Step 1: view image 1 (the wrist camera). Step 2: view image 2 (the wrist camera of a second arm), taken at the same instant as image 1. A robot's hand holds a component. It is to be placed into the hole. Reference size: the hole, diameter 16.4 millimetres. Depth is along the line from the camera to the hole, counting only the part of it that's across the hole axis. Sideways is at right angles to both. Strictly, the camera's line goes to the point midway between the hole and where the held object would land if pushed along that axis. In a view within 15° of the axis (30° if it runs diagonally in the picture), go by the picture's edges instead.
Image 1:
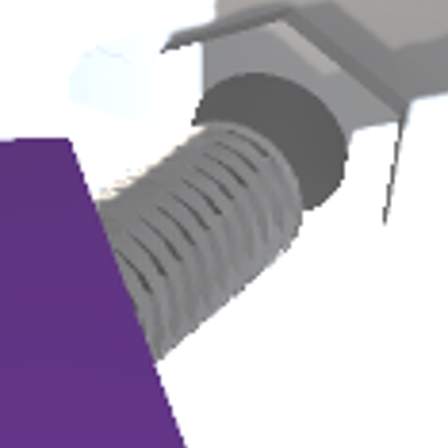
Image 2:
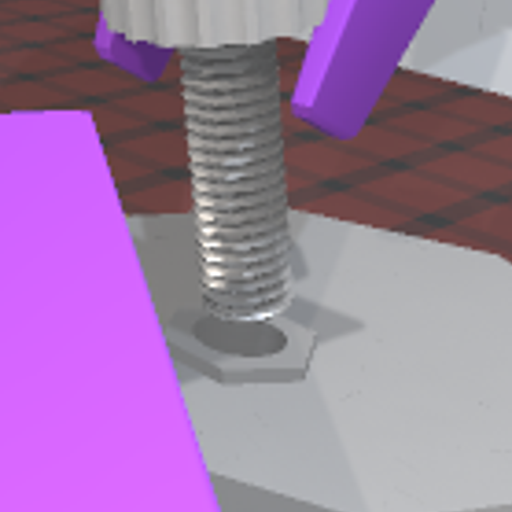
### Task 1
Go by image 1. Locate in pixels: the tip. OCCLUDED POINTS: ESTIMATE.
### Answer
[236, 191]
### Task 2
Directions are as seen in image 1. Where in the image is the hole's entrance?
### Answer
[267, 146]
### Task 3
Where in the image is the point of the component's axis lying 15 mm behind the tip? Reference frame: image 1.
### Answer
[151, 257]
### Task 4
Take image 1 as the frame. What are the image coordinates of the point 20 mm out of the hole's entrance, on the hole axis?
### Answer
[194, 255]
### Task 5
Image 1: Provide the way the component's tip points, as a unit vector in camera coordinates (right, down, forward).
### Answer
[0.61, -0.44, 0.66]
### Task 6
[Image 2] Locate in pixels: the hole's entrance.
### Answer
[239, 334]
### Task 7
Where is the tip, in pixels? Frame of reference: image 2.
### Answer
[247, 300]
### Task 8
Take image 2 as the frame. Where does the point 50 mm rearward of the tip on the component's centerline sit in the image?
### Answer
[226, 25]
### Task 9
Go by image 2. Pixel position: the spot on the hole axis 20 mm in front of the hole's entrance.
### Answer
[252, 227]
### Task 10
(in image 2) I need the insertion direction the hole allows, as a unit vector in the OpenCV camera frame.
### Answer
[-0.07, 0.96, 0.29]
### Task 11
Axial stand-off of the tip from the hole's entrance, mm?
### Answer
7.1 mm
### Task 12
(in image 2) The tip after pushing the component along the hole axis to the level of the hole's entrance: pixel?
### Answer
[242, 338]
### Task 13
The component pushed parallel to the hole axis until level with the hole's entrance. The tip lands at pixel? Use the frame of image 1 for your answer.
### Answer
[260, 154]
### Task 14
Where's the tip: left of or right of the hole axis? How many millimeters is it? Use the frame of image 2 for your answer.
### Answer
right, 0.6 mm
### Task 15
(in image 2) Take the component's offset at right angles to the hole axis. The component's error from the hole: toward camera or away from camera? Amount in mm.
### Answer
Toward camera, 1.2 mm.
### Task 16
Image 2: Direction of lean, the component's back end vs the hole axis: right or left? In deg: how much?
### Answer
left, 9.9°
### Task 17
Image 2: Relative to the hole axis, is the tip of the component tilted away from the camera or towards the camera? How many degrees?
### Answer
away, 6.8°
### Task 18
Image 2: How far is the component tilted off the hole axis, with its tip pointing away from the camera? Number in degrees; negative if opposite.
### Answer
6.8
